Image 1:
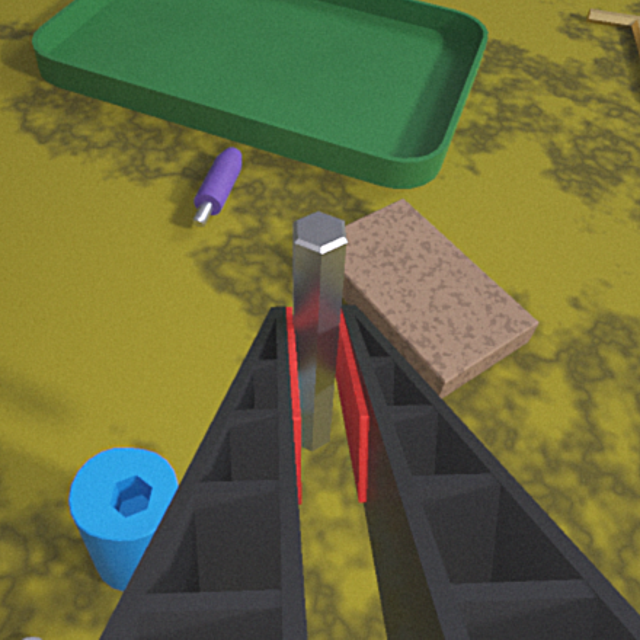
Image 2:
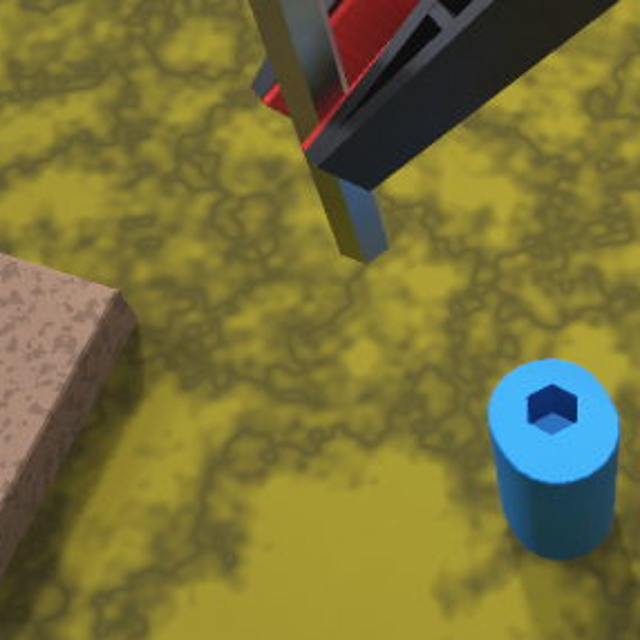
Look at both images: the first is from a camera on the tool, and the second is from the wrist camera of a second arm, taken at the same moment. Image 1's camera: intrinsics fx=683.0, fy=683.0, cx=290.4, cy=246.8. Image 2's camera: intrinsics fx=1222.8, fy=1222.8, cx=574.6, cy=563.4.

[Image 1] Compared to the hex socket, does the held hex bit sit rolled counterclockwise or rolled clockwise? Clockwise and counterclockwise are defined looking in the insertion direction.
counterclockwise
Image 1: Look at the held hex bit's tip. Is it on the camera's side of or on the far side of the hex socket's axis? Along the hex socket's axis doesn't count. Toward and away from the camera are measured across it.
far side
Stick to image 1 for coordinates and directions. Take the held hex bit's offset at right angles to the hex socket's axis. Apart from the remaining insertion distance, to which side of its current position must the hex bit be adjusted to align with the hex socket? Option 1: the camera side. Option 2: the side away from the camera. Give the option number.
1
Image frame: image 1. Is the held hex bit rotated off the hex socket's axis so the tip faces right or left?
right
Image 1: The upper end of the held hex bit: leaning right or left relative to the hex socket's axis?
left
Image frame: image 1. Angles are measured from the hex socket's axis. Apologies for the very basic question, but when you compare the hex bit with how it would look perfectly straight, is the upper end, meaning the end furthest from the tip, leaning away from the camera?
Yes
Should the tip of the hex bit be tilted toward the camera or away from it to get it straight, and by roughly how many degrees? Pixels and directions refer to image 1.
Away from the camera, 2.5°
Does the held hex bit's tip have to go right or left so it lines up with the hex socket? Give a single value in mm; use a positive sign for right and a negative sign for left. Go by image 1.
-42.1
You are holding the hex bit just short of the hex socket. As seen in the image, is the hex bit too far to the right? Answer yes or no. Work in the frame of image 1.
Yes
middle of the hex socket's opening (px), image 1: (131, 495)
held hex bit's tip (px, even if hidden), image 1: (310, 433)
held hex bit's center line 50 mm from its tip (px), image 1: (316, 295)
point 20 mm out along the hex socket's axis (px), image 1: (120, 458)
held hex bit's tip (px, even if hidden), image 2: (364, 240)
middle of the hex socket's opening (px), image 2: (551, 409)
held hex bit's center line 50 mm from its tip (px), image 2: (303, 53)
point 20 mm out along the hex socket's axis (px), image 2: (549, 354)
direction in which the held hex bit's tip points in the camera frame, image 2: [0.00, 0.26, 0.97]
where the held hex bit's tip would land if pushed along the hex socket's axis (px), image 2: (374, 278)
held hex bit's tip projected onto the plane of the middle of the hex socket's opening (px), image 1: (306, 456)
